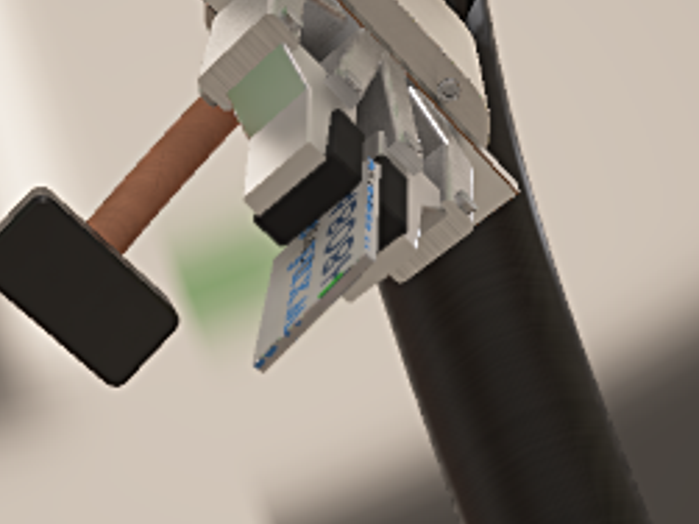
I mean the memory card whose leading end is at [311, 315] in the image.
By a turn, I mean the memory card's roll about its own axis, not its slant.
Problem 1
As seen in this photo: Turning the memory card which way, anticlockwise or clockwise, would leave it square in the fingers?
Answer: Clockwise
